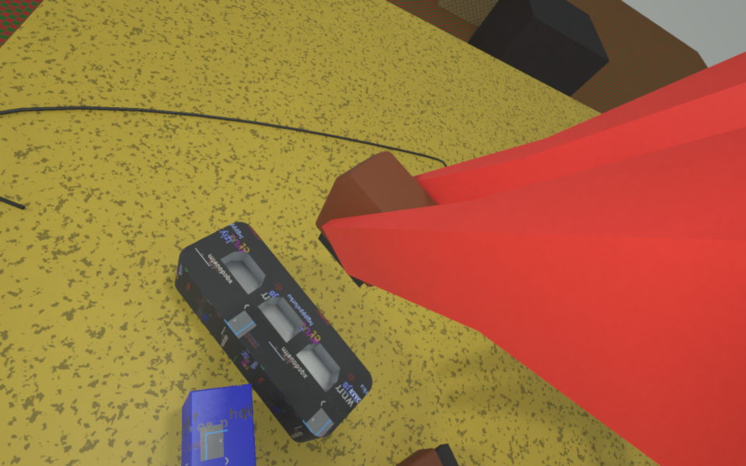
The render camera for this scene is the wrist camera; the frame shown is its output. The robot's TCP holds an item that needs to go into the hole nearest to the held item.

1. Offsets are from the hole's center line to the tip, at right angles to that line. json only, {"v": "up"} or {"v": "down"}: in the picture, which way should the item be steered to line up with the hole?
{"v": "up"}
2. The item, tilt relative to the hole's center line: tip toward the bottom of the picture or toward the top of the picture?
up
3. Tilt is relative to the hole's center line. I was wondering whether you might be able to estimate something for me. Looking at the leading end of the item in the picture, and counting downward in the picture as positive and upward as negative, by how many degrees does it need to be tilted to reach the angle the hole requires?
+6°
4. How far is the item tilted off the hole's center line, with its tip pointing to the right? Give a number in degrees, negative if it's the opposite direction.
7
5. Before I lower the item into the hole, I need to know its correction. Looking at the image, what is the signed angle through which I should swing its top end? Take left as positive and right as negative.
-7°
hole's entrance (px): [282, 316]
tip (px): [351, 252]
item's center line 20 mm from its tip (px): [368, 230]
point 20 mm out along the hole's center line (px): [293, 303]
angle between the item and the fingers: 29°
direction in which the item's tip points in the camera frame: [-0.32, 0.41, 0.86]
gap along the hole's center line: 79.6 mm
